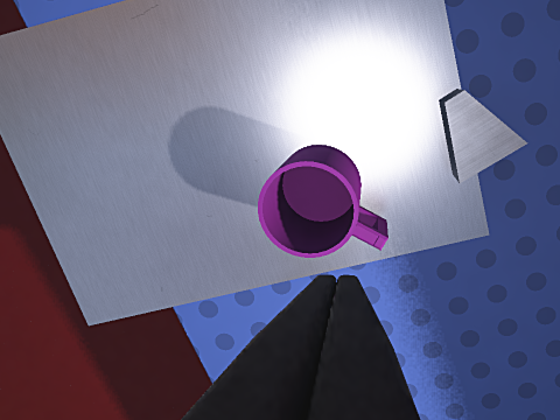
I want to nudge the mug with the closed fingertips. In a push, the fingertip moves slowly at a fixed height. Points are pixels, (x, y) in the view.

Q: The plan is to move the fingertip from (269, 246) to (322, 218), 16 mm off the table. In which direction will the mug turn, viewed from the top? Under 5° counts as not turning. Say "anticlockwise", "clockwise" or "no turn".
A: anticlockwise

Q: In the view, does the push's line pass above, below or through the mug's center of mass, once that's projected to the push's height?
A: Below it

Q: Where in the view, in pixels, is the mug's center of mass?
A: (322, 198)
